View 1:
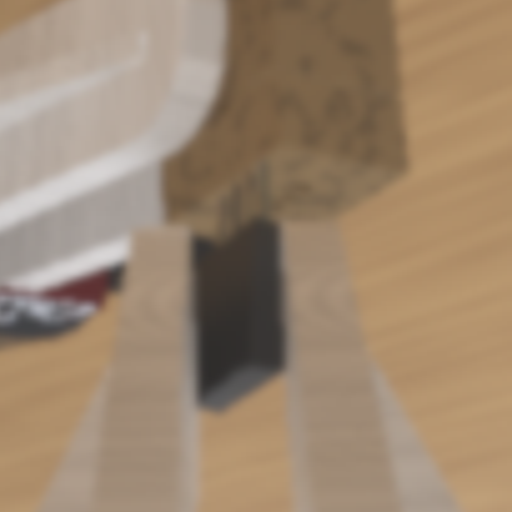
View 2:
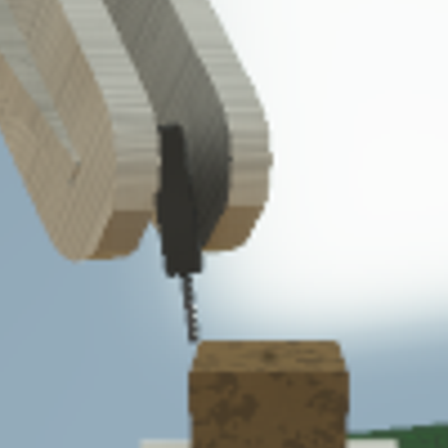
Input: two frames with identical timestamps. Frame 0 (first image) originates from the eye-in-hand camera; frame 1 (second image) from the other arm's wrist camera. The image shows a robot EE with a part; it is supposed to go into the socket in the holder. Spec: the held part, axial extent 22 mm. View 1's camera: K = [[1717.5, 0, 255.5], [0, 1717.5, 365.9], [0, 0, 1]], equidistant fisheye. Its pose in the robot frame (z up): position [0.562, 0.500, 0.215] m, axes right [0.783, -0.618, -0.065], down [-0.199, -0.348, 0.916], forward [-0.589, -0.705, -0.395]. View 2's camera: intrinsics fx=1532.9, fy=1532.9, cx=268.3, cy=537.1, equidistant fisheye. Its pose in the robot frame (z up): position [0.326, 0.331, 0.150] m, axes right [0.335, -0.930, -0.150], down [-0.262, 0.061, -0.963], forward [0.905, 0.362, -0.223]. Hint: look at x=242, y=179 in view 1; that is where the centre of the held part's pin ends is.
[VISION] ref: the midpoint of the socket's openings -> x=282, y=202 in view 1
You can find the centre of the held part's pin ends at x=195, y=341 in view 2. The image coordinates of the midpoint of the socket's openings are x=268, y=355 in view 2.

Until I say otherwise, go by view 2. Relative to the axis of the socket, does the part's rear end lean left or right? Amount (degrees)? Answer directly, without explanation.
left, 7°

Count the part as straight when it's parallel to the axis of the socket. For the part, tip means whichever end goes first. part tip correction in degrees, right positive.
-7

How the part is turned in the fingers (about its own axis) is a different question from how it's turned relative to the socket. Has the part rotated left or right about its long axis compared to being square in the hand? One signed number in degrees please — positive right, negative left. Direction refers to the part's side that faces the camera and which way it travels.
-32

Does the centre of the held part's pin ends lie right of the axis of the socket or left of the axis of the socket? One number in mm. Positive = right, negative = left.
-7.4

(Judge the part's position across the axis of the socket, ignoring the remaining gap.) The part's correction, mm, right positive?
7.4 mm

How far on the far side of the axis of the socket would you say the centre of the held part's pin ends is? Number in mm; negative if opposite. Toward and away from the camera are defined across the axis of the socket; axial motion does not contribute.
4.8

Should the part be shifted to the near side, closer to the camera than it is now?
Yes

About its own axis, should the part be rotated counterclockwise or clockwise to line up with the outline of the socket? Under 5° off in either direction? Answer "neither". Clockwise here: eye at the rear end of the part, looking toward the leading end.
neither

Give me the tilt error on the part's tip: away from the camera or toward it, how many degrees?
Toward the camera, 4°
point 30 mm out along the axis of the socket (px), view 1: x=299, y=499
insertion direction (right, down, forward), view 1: [-0.05, -0.95, 0.30]
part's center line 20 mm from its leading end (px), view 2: x=168, y=147
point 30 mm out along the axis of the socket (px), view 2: x=268, y=51
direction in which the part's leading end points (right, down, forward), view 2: [0.13, 0.97, 0.18]
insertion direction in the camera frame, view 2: [0.00, 0.97, 0.25]
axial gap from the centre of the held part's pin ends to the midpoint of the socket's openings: 0.9 mm
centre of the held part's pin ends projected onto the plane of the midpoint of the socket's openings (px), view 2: x=195, y=349
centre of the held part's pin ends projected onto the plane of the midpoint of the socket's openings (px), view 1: x=242, y=171

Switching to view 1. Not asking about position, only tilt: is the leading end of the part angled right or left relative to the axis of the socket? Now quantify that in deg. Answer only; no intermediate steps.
right, 4°

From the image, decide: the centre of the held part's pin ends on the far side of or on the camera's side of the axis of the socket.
camera's side

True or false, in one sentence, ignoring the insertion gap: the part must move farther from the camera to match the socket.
True, it must move farther from the camera.
